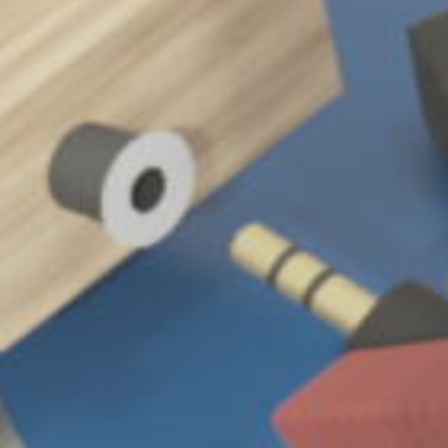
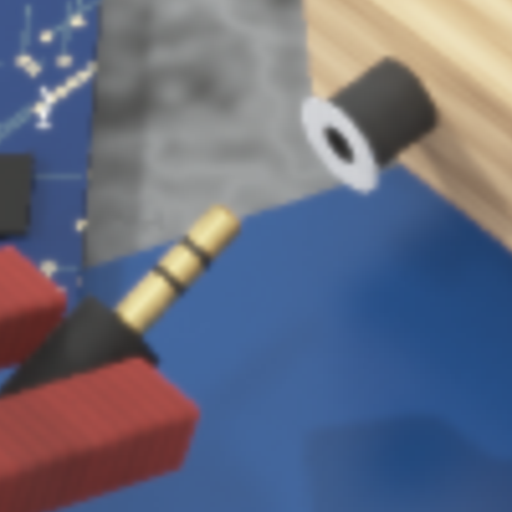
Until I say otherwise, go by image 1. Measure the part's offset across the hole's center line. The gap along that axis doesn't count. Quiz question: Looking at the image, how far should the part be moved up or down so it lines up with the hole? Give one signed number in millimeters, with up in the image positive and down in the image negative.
+1.2 mm
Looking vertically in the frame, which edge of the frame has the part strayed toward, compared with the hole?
The bottom edge
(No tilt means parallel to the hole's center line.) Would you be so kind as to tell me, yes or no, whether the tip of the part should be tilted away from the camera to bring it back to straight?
Yes
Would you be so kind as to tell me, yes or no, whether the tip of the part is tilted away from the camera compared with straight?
No
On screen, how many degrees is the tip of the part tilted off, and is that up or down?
11°, up
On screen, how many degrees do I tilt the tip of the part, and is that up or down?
11°, down
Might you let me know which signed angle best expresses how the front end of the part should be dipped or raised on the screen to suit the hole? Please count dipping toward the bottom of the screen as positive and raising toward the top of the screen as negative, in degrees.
+11°
